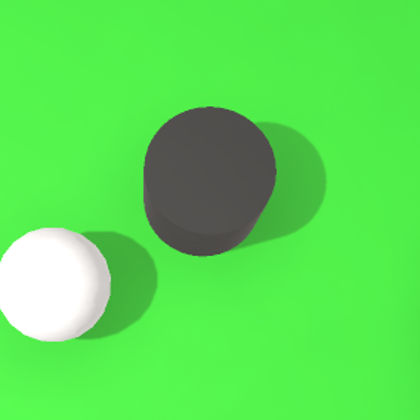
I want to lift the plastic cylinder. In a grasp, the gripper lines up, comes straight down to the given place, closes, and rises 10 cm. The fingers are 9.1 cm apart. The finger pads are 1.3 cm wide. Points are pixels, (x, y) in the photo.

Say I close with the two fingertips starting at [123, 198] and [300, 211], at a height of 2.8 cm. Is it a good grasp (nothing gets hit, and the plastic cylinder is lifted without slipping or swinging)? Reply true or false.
true
